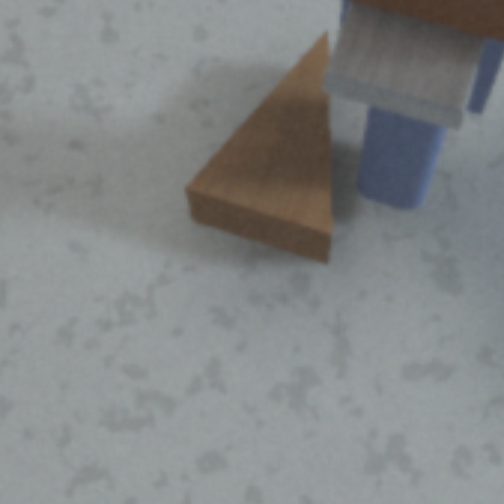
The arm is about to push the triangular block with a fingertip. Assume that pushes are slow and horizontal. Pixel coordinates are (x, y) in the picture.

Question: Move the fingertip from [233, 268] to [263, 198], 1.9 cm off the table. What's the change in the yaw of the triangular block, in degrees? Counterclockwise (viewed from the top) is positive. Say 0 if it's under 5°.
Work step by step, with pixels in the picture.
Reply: In the picture, it goes mostly up.
The center of mass is at [282, 164]. Projected to the push's height, it's at [282, 154].
The push's line passes through the center of mass.
Pushing up, through the center of mass, slides it with almost no turn.
Answer: 0
